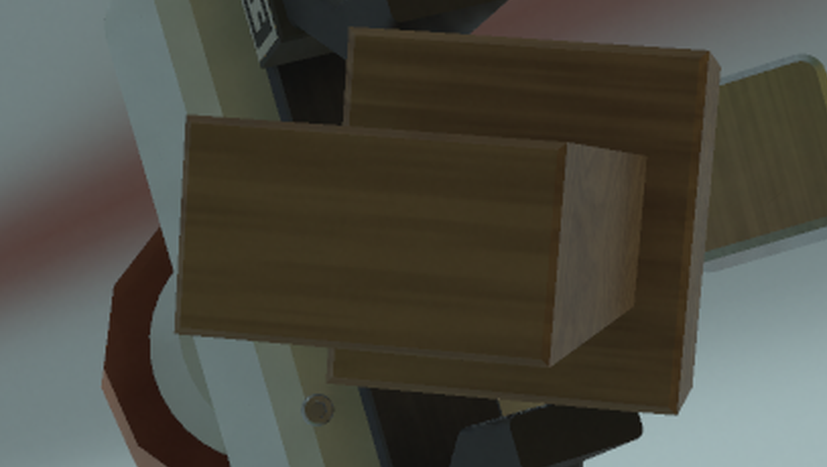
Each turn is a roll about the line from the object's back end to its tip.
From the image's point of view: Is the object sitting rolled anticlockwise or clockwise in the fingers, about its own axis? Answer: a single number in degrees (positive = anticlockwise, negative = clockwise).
-21
